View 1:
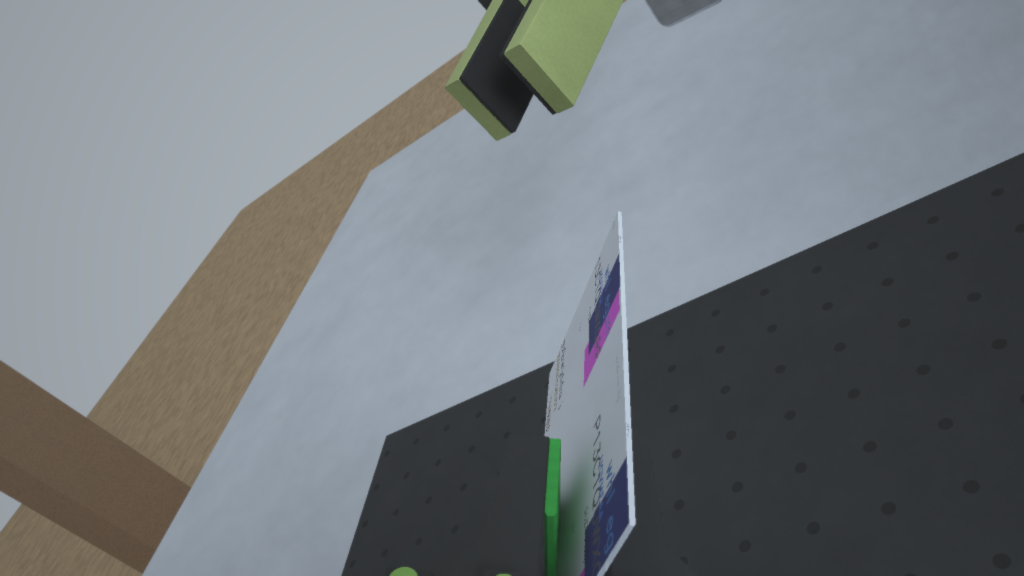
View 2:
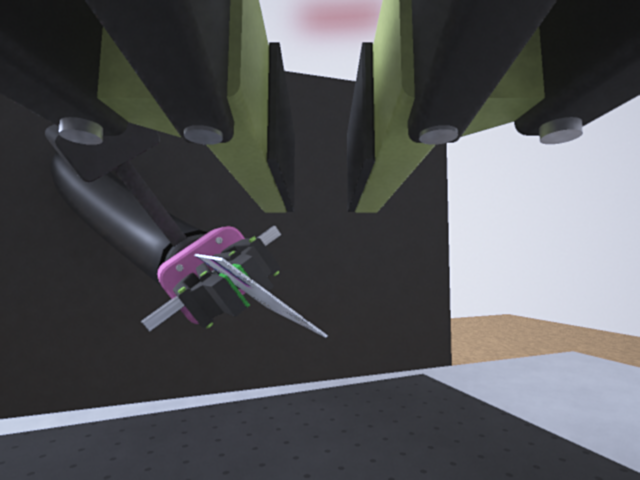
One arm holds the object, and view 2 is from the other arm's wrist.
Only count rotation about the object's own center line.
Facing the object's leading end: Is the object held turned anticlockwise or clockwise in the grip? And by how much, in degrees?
17.0 degrees anticlockwise
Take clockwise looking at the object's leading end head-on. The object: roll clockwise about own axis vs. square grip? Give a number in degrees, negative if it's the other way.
-17.0
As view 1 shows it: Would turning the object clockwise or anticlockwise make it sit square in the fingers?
Anticlockwise
